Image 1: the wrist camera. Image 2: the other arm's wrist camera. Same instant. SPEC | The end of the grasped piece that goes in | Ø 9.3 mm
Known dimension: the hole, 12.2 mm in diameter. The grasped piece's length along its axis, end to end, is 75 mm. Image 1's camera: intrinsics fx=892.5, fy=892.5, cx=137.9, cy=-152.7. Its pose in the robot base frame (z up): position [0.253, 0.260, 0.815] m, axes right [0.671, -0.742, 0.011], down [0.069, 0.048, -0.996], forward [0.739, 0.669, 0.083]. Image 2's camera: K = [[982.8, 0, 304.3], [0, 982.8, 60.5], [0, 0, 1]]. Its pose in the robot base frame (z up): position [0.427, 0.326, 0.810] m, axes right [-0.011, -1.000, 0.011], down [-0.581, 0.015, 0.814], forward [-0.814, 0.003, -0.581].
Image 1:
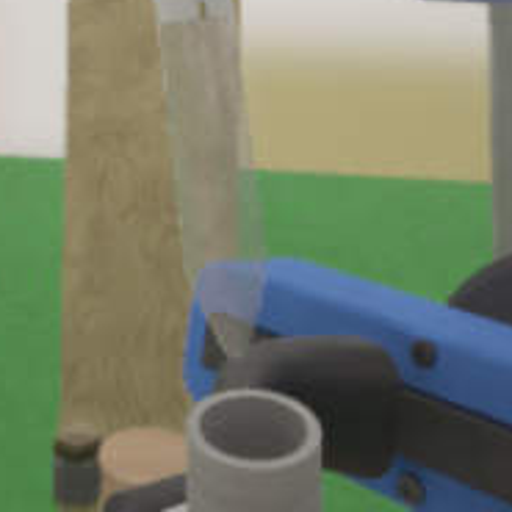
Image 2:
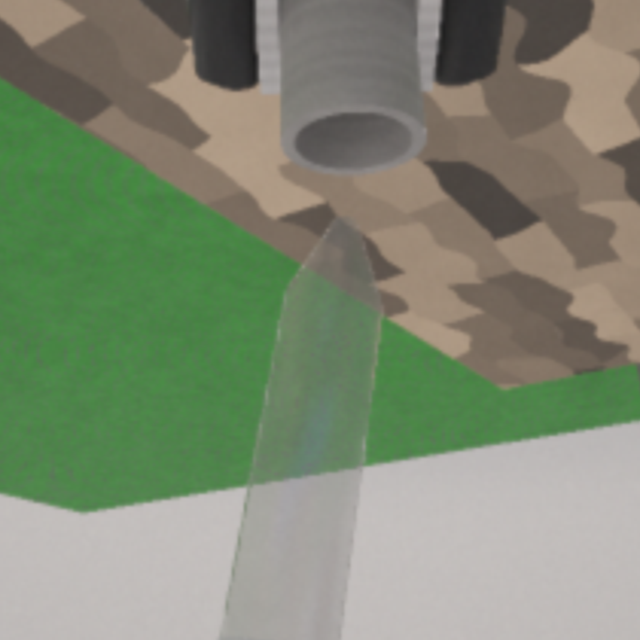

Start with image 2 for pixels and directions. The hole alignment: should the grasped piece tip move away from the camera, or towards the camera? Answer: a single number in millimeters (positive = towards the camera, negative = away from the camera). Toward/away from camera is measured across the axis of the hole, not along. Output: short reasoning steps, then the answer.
Image 2: leading end at (346, 221), hole at (353, 142)
Image 1: leading end at (236, 353), hole at (252, 426)
Let g be the gap along the axis, d the offset away from image 2's camera, and s the offset to the right in image 2
s ≈ -1.1 mm
In image 2 it looks 7.8 mm out along the axis: 0.88 g + 0.48 d = 7.8
In image 1 it looks 6.8 mm out along the axis: 0.87 g - 0.42 d - 0.27 s = 6.8
Solving: g = 8.1 mm, d = 1.4 mm
Answer: 1.4
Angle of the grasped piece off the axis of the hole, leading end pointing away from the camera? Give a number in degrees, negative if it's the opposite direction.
3
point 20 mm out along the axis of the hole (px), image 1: (250, 244)
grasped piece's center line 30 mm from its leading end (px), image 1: (202, 79)
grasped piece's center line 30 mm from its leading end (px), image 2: (294, 549)
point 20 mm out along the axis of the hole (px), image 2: (363, 334)
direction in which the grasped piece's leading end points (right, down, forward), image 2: [0.17, -0.80, 0.58]
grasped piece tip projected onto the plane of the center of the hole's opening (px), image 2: (343, 149)
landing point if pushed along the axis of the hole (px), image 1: (237, 428)
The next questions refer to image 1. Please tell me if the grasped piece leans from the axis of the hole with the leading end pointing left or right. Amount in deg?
right, 7°
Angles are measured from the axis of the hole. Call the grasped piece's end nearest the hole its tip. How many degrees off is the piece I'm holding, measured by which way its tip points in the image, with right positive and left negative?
7°
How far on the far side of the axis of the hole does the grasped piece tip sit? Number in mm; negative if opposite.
-0.6
